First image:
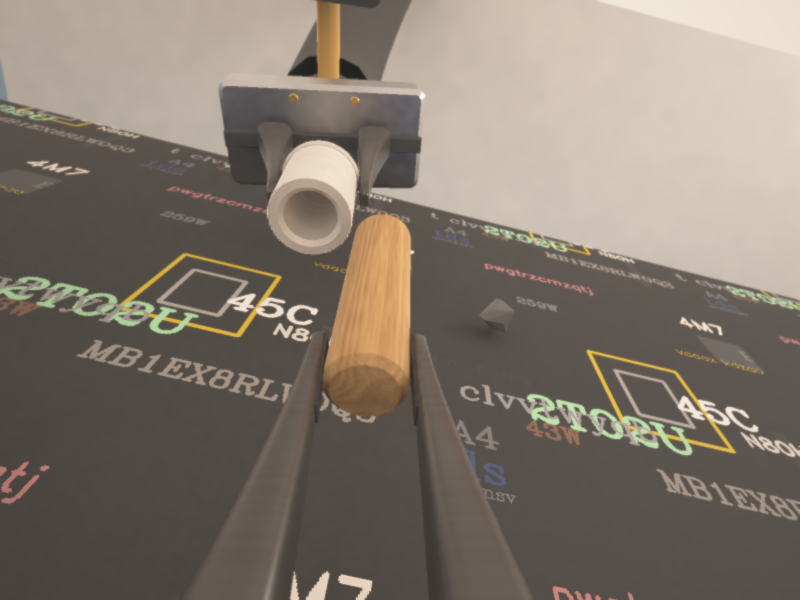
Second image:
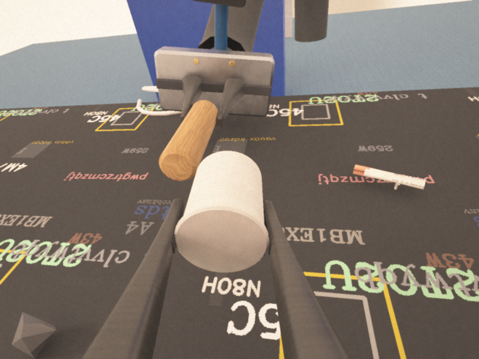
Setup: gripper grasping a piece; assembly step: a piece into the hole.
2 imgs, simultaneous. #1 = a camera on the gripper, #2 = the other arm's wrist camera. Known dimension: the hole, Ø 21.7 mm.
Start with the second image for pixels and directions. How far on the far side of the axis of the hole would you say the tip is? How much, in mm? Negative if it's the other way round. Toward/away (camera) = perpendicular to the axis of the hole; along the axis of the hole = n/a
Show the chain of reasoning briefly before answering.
The second image: tip at (176, 167), hole at (228, 179)
The first image: tip at (382, 237), hole at (309, 218)
Let g be the gap along the axis, d the offset away from the second image's camera, and s the offset to the right in the second image
s ≈ -28.0 mm
In the second image it looks 3.2 mm out along the axis: 0.57 g - 0.81 d - 0.14 s = 3.2
In the first image it looks -1.6 mm out along the axis: 0.44 g + 0.77 d + 0.46 s = -1.6
Solving: g = 10.8 mm, d = 8.5 mm
Answer: 8.5
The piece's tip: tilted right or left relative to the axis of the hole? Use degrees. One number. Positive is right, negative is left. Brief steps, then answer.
Tip at (176, 167)
50 mm back along its center line: (196, 129)
If it were straight, that would be at (192, 129)
The difference has a component of 3.9 px right
At about 1.46 px/mm, that's 3.9 / 1.46 = 2.7 mm
Its rear end leans asin(2.7 / 50) = 3° that way, so its tip points left
Answer: -3
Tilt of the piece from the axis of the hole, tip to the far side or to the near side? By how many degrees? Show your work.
Tip at (176, 167)
50 mm back along its center line: (196, 129)
If it were straight, that would be at (192, 129)
The difference has a component of 1.2 px to the near side
At about 1.29 px/mm, that's 1.2 / 1.29 = 0.9 mm
Its rear end leans asin(0.9 / 50) = 1° that way, so its tip points to the far side
Answer: 1° to the far side
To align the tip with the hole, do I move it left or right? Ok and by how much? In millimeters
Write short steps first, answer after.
Tip at (176, 167), hole at (228, 179)
Gap along the axis ≈ 10.6 mm
Pushed straight in, it lands at (172, 178)
Its miss has a component of 54.7 px left
Scale that way ≈ 1.96 px/mm
Offset = 54.7 / 1.96 = 27.9 mm
Answer: 27.9 mm right
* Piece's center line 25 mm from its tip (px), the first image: (379, 271)
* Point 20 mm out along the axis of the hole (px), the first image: (302, 241)
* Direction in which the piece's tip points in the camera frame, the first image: [0.02, -0.57, 0.82]
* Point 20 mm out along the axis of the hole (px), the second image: (231, 159)
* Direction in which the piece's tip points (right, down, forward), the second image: [-0.09, 0.57, -0.82]
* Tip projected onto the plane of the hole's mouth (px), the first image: (382, 225)
